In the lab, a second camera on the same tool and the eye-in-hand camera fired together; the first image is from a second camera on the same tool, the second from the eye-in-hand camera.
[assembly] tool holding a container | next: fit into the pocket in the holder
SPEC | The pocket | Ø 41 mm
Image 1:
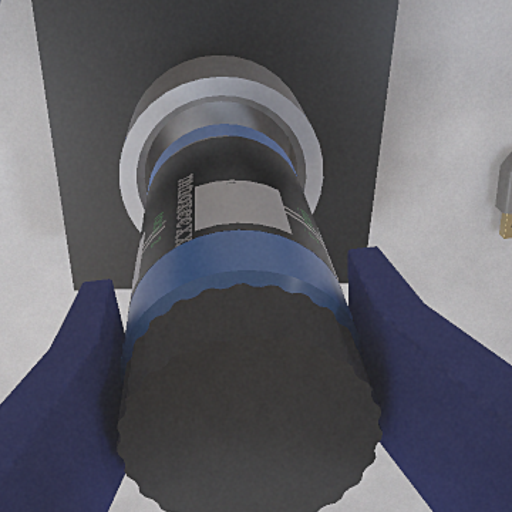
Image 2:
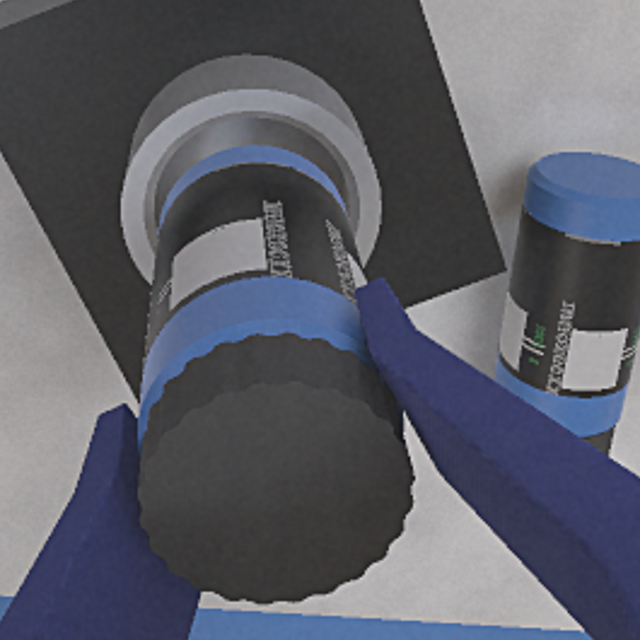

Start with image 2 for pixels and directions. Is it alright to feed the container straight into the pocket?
Yes. It's lined up and straight, so push it straight in.
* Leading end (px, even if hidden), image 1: (223, 194)
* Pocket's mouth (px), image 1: (221, 180)
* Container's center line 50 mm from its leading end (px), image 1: (234, 303)
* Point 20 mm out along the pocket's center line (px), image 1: (225, 212)
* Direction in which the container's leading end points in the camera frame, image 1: [-0.03, -0.49, 0.87]
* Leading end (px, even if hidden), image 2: (254, 230)
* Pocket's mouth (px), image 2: (253, 214)
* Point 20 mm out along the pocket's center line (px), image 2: (257, 256)
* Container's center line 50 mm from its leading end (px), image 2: (266, 360)
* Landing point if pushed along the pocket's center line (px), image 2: (252, 213)
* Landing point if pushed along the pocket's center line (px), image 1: (221, 181)
